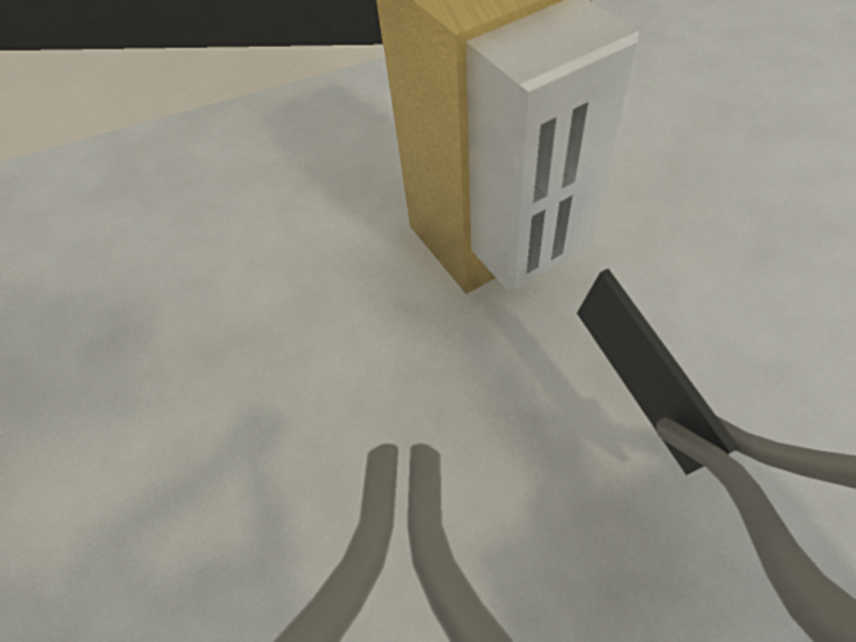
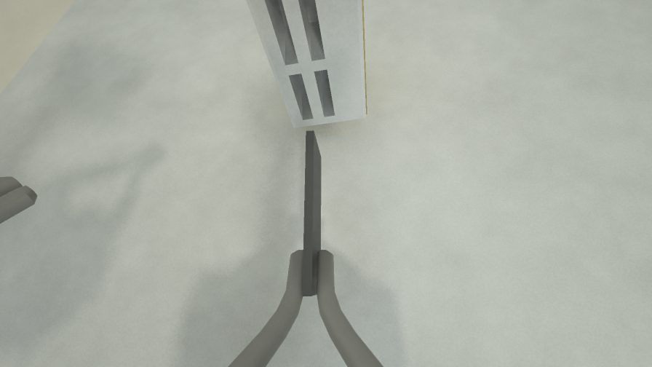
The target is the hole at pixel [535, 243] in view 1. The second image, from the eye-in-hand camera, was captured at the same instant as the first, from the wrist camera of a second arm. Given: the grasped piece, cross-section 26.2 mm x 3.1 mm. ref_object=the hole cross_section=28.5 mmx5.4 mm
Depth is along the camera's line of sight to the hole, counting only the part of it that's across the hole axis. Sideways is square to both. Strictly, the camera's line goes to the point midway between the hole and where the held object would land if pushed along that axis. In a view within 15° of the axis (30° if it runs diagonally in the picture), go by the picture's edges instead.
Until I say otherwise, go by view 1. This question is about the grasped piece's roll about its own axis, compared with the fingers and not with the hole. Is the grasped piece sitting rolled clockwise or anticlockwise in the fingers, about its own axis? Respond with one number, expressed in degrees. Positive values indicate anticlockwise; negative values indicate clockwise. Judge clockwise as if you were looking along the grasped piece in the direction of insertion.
5

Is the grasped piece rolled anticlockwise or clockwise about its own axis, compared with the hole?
Clockwise

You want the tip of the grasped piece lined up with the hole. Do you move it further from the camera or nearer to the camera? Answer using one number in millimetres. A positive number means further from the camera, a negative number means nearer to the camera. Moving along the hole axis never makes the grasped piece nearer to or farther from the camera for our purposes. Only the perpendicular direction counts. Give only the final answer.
-4.7

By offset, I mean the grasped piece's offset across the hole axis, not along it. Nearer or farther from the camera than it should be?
farther

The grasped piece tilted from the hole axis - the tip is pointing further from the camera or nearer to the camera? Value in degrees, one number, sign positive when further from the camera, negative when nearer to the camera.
-6

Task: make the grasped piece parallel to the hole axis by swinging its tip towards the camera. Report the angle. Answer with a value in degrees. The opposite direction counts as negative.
-6

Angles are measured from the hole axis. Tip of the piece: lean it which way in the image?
Left

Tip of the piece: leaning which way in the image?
Right

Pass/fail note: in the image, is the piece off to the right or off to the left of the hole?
Off to the right

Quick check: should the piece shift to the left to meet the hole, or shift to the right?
It should shift to the left.
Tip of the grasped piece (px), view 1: [591, 291]
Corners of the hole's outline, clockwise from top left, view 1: [531, 216], [545, 208], [538, 267], [526, 274]
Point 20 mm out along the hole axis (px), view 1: [574, 283]
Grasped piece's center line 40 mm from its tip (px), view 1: [668, 401]
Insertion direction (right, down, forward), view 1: [-0.52, -0.68, 0.52]
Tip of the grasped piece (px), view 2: [314, 145]
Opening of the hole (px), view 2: [302, 98]
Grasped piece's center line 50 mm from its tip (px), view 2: [312, 268]
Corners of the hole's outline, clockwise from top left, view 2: [288, 75], [301, 73], [313, 118], [302, 120]
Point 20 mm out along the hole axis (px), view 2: [303, 134]
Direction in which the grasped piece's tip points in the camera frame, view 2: [0.00, -0.95, 0.31]
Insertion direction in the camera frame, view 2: [-0.06, -0.88, 0.47]
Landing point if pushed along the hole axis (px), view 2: [311, 102]
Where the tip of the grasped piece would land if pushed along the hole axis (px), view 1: [544, 244]

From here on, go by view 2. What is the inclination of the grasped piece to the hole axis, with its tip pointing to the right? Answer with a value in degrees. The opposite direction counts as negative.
3
